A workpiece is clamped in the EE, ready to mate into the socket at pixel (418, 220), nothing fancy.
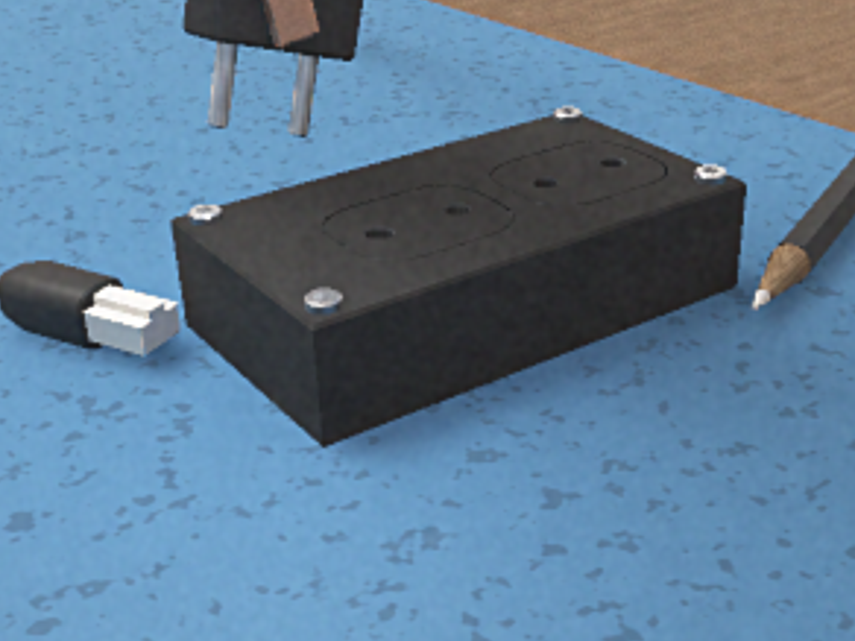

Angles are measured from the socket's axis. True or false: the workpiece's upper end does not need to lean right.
true

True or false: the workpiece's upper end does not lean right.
false

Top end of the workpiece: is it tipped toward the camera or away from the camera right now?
away

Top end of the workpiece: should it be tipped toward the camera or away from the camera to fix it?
toward

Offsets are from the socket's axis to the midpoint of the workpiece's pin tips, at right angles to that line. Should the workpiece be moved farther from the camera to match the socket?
No

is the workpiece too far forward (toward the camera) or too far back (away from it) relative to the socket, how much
too far back, 23.5 mm

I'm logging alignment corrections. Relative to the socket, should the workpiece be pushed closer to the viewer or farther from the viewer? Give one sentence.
It should be pushed closer to the viewer.

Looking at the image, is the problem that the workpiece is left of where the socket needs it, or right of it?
It's left of it.

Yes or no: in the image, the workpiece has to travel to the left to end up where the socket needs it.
No
